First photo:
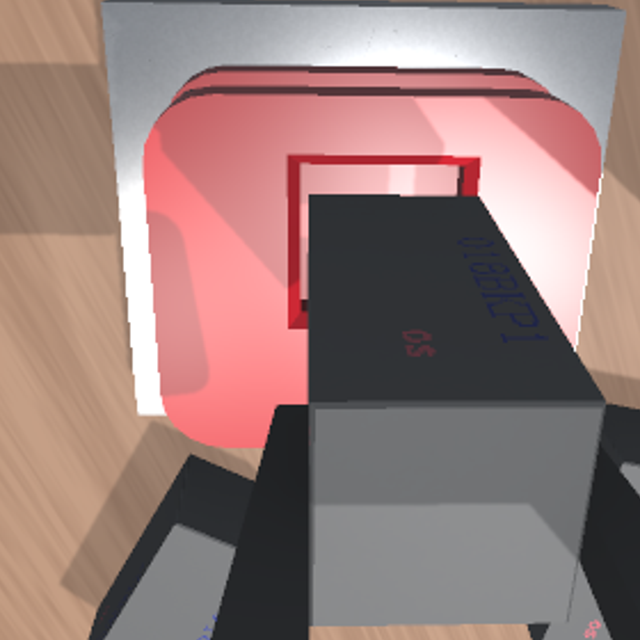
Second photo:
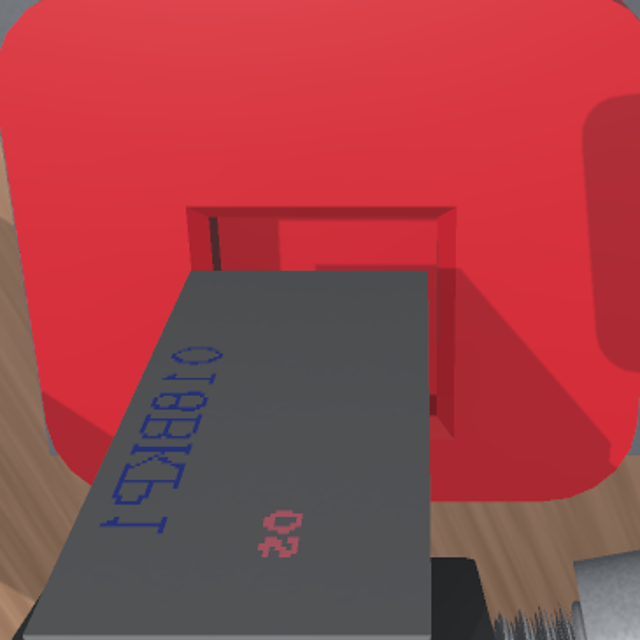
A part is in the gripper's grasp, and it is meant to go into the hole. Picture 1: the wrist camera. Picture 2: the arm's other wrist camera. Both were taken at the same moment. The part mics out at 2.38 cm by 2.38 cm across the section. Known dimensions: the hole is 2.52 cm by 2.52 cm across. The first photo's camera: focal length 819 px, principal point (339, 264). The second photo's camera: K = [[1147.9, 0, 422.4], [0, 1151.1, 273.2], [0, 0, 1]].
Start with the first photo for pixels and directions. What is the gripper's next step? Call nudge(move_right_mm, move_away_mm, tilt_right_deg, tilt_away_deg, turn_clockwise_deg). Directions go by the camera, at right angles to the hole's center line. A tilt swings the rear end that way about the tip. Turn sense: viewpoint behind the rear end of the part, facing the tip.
nudge(-0.4, -0.1, 0, 0, 0)
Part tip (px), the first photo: (390, 272)
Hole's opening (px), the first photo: (381, 246)
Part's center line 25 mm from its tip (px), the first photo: (410, 357)
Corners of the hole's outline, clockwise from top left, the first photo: (300, 167), (467, 168), (454, 318), (300, 318)
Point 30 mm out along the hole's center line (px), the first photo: (401, 335)
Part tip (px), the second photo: (314, 373)
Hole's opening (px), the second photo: (325, 328)
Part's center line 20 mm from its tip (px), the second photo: (294, 482)
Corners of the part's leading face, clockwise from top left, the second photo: (191, 269), (427, 269), (427, 470), (208, 470)
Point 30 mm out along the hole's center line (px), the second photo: (299, 479)
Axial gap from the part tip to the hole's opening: 10.4 mm
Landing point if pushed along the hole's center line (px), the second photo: (322, 328)
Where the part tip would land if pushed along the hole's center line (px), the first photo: (383, 245)
